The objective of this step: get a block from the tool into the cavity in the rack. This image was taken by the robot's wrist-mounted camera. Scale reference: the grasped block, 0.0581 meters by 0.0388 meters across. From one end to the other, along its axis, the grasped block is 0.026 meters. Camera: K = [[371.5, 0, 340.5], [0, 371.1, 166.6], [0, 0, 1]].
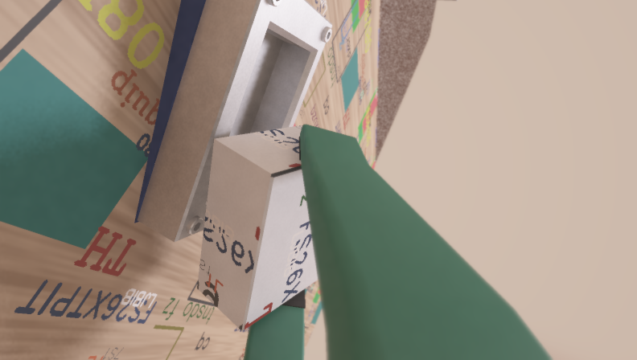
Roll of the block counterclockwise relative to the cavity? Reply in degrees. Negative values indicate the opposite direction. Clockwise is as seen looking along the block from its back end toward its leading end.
+13

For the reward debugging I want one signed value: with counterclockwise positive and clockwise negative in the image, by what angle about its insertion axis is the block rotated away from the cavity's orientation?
13°

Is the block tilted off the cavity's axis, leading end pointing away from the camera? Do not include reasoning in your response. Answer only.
yes

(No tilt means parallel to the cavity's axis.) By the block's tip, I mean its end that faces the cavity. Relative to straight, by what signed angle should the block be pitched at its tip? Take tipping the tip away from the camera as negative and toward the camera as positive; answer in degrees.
+16°

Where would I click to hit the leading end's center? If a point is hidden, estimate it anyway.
[249, 203]

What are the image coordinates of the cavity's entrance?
[267, 119]

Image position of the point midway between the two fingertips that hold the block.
[302, 213]

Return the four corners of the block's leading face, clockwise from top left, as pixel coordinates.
[214, 139], [298, 126], [273, 247], [197, 285]

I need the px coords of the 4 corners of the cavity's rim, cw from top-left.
[270, 28], [314, 53], [265, 182], [210, 199]

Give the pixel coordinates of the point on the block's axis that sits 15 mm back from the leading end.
[278, 223]

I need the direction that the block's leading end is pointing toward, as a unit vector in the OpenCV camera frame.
[-0.78, -0.42, 0.47]

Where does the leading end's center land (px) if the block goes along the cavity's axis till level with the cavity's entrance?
[230, 193]

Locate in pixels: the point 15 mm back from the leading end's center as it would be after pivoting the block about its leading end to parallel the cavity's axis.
[284, 222]
